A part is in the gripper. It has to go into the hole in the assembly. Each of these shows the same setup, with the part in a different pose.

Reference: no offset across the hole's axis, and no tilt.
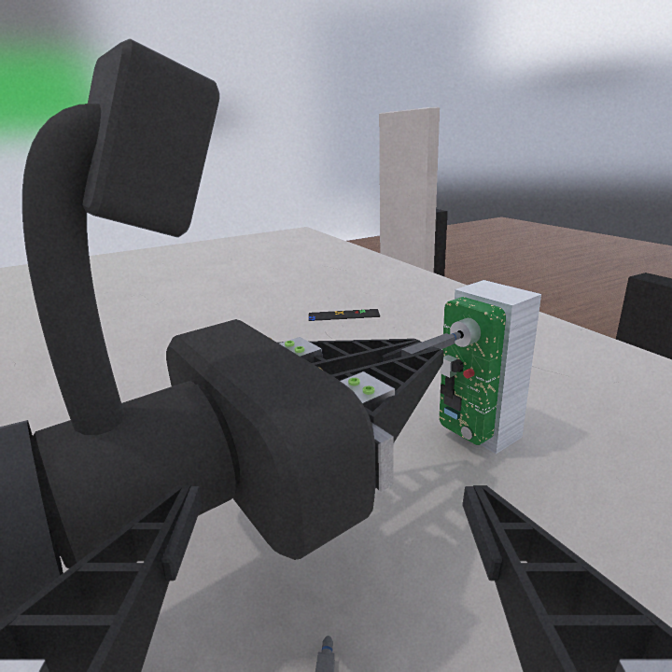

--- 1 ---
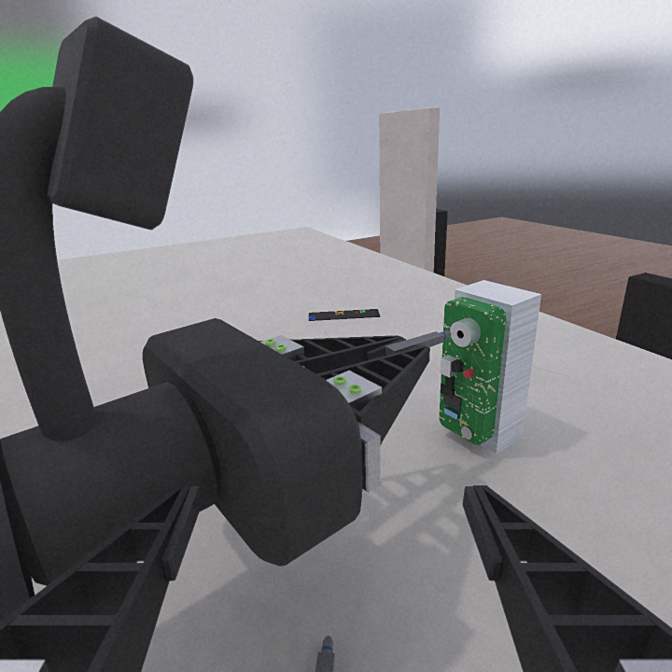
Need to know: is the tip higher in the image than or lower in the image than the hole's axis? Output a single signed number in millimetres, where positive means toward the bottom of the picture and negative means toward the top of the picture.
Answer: -2.2
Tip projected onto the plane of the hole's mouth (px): (461, 328)

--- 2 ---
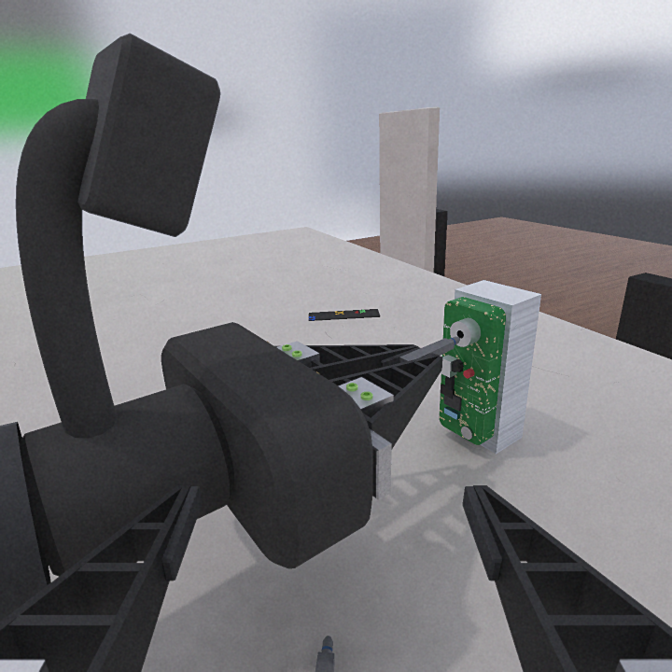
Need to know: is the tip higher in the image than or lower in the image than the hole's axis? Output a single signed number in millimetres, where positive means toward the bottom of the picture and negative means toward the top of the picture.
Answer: 1.7
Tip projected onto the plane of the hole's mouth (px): (463, 337)
